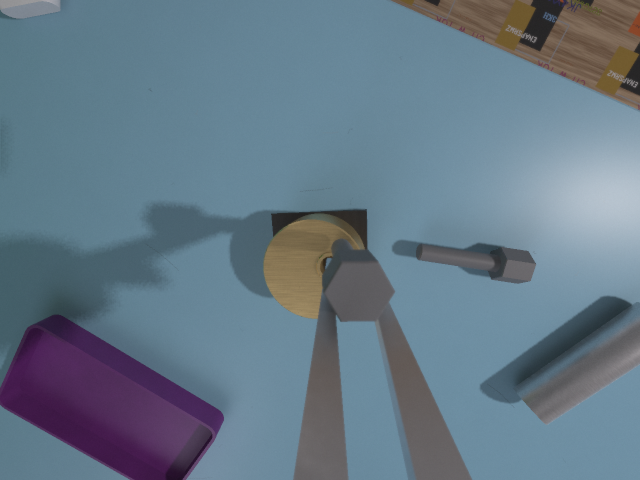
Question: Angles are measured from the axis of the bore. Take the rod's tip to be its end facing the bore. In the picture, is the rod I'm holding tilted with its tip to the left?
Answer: Yes
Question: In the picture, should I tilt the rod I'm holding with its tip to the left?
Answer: No
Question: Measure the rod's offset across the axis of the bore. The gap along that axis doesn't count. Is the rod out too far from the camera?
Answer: No
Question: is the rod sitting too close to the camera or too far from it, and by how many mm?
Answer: too close to the camera, 15.3 mm
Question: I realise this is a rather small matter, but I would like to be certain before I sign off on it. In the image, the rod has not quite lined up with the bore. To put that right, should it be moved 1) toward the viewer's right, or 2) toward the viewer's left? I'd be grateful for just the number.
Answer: 2
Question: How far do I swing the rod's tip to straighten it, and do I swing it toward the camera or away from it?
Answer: 6°, toward the camera
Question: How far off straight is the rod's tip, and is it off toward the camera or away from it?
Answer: 6°, away from the camera
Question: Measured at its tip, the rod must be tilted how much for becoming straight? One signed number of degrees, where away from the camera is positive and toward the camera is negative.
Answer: -6°
